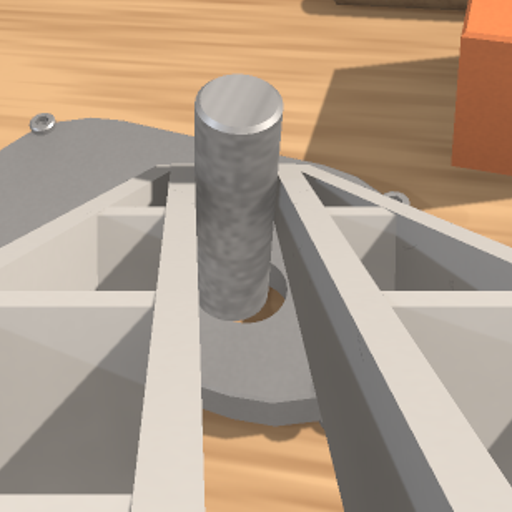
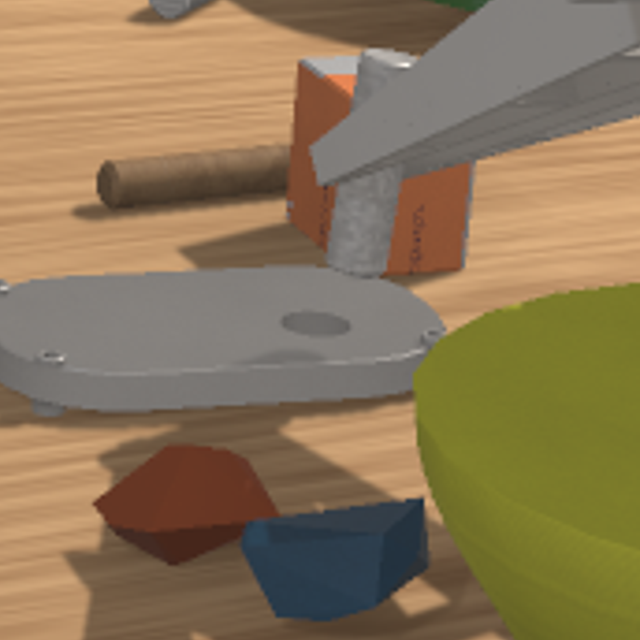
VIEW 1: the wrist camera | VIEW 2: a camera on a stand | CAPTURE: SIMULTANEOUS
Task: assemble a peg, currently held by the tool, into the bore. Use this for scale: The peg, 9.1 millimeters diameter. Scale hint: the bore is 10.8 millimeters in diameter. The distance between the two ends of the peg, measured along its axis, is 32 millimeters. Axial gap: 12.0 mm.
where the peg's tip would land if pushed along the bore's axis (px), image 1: (239, 347)
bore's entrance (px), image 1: (248, 289)
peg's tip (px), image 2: (355, 268)
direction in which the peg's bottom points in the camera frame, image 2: [-0.15, 0.91, 0.38]
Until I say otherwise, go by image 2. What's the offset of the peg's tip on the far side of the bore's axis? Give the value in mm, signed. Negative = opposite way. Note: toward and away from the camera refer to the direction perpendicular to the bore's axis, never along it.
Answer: -7.4
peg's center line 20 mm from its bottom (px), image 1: (235, 180)
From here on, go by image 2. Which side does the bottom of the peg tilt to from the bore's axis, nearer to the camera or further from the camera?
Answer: nearer
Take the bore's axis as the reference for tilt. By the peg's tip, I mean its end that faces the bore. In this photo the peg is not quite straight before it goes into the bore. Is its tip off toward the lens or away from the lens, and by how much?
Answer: Toward the lens, 5°
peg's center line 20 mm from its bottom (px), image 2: (377, 136)
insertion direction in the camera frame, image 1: [0.12, 0.77, 0.62]
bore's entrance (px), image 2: (315, 324)
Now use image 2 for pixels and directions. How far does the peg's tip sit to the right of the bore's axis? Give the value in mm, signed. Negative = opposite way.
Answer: 5.2
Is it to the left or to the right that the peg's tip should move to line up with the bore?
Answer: left
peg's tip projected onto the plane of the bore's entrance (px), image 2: (348, 344)
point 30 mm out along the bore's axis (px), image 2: (332, 132)
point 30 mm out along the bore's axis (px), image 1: (227, 135)
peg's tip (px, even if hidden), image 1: (230, 292)
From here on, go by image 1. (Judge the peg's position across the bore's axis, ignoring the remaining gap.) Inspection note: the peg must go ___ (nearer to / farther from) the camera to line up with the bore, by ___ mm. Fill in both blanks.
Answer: Farther from, 8.8 mm
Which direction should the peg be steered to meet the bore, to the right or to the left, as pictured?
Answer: It should be steered to the right.
